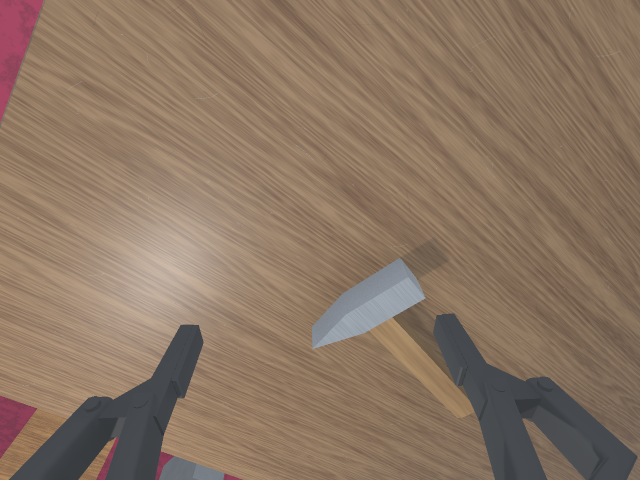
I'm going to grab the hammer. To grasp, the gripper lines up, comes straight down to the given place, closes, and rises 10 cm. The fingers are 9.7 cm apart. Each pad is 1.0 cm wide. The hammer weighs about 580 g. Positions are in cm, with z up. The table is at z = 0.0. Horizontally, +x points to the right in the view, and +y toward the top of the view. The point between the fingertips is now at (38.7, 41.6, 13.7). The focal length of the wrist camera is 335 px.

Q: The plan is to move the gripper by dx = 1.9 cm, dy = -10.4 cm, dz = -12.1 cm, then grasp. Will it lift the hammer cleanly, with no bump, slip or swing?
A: No
